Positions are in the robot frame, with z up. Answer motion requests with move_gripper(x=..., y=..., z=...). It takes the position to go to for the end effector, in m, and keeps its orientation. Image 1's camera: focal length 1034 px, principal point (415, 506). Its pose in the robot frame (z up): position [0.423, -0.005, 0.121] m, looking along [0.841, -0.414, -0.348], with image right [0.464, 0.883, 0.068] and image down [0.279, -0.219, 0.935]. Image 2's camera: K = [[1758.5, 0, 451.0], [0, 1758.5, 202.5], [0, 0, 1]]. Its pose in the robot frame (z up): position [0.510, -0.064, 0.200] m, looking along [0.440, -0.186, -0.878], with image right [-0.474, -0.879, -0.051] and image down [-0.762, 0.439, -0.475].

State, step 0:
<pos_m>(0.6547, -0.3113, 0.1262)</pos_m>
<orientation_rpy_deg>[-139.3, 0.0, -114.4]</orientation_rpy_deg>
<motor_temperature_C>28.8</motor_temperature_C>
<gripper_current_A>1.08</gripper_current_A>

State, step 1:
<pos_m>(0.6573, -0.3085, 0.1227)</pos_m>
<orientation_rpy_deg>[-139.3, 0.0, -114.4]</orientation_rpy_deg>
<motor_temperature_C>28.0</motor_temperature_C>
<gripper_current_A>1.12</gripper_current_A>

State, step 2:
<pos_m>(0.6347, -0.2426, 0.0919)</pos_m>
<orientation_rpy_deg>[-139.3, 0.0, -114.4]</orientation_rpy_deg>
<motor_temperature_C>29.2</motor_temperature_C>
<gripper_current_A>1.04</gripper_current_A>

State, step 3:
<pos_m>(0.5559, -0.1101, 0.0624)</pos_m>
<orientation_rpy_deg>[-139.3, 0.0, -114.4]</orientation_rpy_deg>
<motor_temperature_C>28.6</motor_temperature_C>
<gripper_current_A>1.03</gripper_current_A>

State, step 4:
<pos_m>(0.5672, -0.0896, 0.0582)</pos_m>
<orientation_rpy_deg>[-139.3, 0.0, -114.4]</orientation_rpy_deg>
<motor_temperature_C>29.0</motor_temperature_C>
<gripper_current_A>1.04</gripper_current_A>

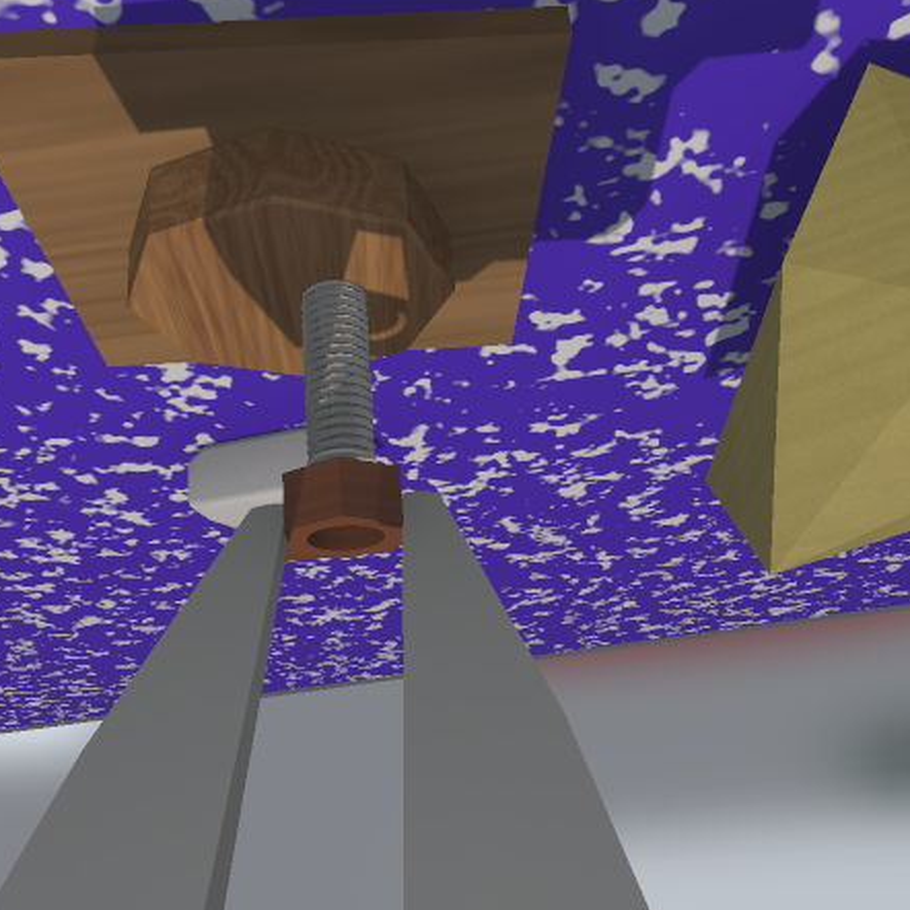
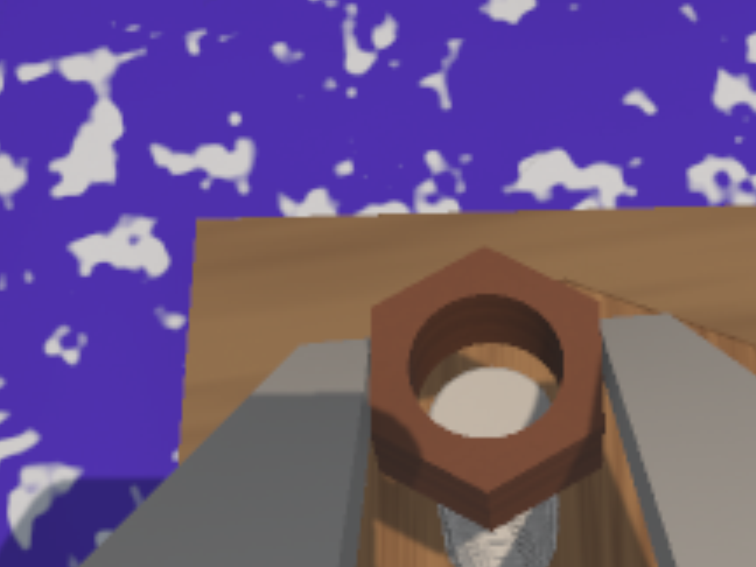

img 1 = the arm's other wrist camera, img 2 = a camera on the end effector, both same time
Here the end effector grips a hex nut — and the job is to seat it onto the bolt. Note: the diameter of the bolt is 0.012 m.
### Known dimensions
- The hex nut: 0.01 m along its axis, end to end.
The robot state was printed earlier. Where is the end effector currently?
(0.5672, -0.0896, 0.0582)
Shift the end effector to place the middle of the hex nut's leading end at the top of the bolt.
move_gripper(x=0.5670, y=-0.0895, z=0.0555)
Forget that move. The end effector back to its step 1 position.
move_gripper(x=0.6573, y=-0.3085, z=0.1227)
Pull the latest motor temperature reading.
29.0 C
